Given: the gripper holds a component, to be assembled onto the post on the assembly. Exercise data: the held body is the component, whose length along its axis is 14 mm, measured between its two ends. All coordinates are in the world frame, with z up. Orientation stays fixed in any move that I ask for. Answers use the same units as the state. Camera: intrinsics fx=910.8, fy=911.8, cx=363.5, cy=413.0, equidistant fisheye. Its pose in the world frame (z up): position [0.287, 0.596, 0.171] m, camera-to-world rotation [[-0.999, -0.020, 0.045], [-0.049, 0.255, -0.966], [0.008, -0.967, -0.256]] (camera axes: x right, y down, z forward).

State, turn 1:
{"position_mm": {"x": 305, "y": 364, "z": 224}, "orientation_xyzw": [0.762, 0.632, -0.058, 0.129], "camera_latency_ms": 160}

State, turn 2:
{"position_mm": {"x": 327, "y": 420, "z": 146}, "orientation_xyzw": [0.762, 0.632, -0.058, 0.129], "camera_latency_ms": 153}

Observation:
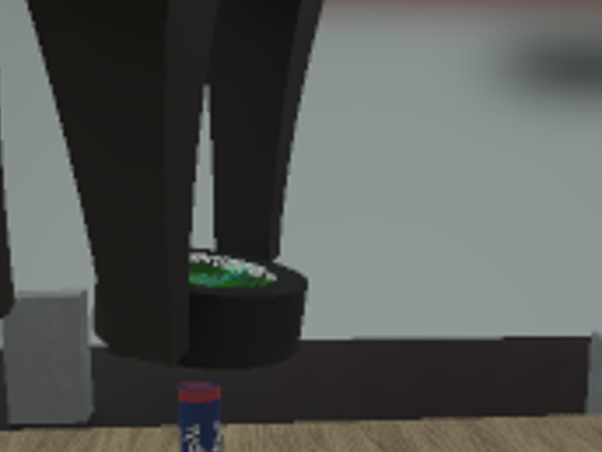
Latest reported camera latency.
153 ms
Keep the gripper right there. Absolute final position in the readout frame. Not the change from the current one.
{"x": 327, "y": 420, "z": 146}
